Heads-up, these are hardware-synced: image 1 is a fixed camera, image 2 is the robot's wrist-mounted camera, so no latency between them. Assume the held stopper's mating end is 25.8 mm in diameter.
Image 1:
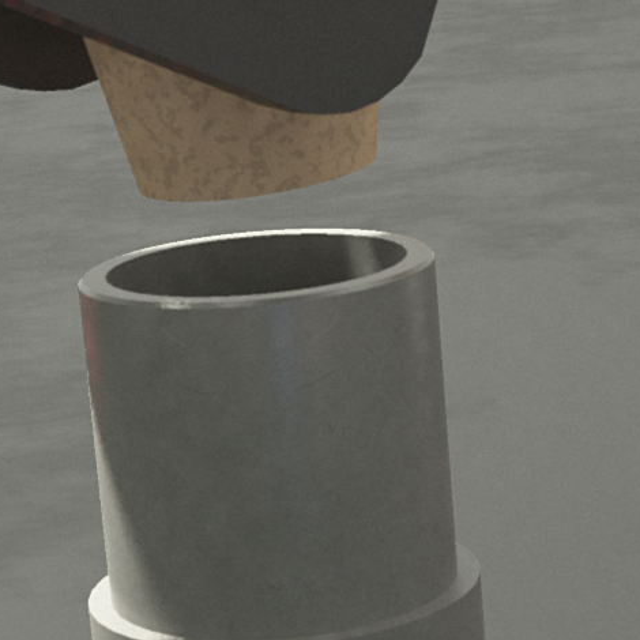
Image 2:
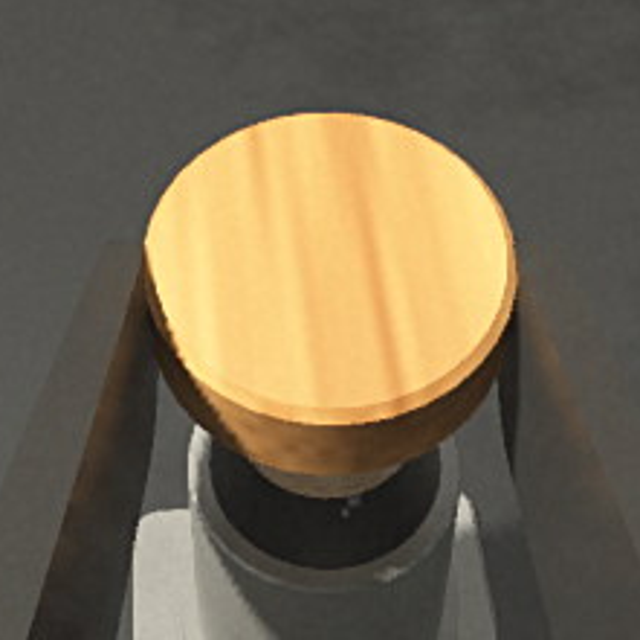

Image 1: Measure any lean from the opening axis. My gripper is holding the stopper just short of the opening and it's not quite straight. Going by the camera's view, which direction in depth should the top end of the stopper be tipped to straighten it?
Away from the camera
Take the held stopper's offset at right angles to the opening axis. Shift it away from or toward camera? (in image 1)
Toward
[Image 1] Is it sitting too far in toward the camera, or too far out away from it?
Too far out away from it
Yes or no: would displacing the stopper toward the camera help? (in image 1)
Yes
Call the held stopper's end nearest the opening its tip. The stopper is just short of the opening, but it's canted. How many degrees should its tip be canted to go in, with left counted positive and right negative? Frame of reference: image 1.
+4°
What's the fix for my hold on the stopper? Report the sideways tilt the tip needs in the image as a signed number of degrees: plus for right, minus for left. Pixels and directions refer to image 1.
-4°
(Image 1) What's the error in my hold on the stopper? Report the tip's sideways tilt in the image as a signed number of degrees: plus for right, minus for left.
4°
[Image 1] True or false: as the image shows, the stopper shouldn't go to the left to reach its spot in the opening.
False
